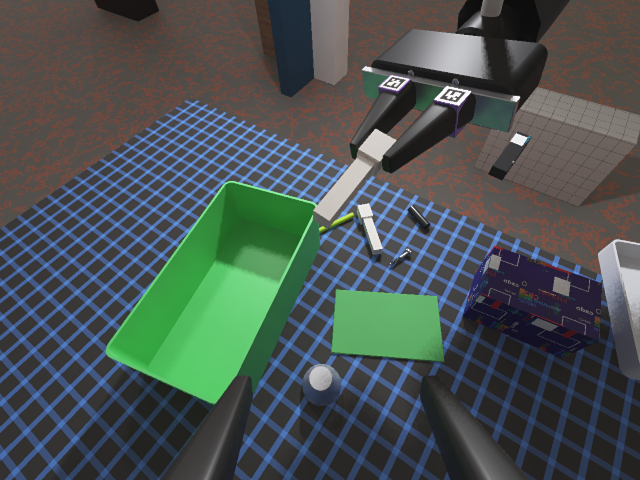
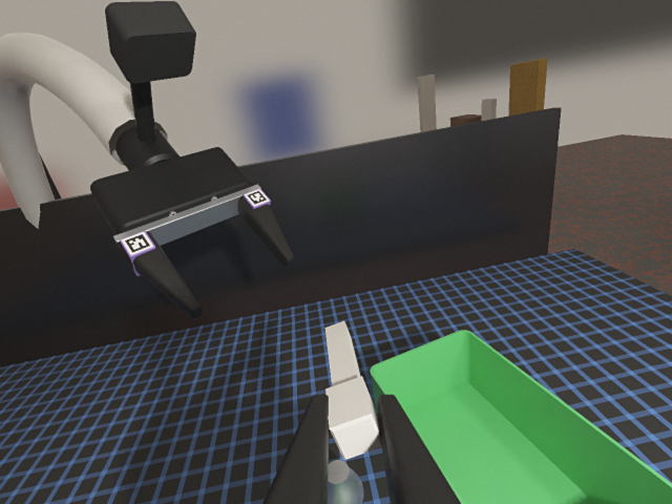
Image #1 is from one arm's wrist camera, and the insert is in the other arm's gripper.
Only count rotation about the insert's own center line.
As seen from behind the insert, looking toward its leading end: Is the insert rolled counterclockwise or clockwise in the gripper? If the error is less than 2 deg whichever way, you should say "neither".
Counterclockwise
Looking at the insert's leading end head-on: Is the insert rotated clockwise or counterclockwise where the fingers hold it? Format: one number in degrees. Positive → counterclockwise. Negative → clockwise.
-20
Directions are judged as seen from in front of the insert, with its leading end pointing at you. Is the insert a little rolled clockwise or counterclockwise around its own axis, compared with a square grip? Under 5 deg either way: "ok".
Clockwise
